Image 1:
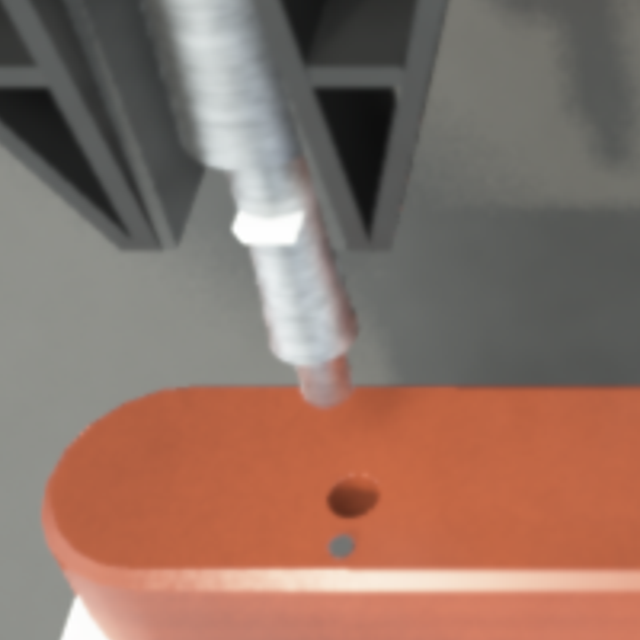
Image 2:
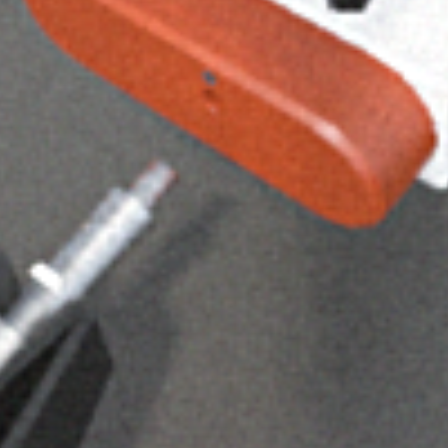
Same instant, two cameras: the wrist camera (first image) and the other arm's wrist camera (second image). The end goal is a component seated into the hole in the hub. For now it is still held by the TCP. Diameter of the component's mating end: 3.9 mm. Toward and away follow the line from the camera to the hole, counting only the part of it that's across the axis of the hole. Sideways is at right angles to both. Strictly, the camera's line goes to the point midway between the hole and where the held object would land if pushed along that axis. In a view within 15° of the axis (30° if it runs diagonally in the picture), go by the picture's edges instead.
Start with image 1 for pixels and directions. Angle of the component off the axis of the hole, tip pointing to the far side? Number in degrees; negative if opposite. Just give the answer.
-6
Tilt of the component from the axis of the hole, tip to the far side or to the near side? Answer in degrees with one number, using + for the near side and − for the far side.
6
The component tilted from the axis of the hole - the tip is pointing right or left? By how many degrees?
Left, 3°
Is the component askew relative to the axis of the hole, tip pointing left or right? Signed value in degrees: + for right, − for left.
-3
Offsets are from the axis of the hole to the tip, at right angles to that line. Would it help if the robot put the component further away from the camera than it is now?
No
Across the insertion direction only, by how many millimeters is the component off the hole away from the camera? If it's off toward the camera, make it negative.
+3.0 mm
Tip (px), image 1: [329, 390]
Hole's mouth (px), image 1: [353, 496]
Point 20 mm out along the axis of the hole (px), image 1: [300, 339]
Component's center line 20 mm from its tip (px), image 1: [278, 193]
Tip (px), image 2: [167, 170]
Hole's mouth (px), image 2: [214, 101]
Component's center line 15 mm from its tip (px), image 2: [83, 262]
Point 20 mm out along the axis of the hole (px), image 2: [103, 209]
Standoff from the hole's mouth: 0.0100 m
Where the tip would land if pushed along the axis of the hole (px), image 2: [220, 118]
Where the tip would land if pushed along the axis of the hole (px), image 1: [354, 466]
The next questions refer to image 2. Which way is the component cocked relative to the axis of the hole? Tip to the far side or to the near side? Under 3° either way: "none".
Near side
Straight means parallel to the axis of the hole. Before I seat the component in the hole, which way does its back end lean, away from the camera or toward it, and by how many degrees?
Away from the camera, by 6 degrees.
